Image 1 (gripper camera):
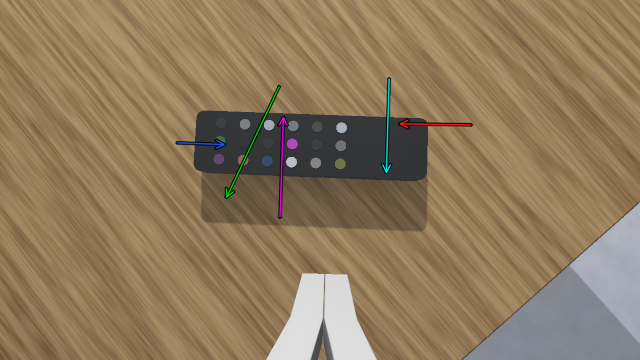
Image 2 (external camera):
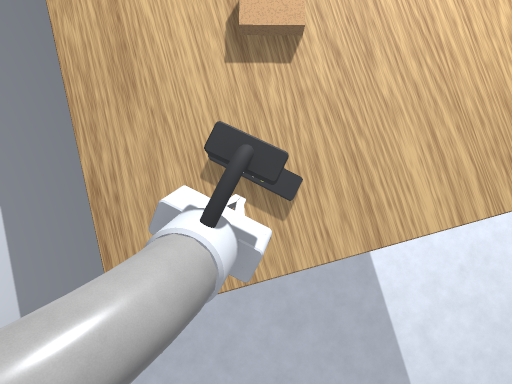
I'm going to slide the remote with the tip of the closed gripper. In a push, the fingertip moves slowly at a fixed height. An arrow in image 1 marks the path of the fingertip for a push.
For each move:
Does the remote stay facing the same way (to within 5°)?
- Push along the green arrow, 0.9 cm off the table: No.
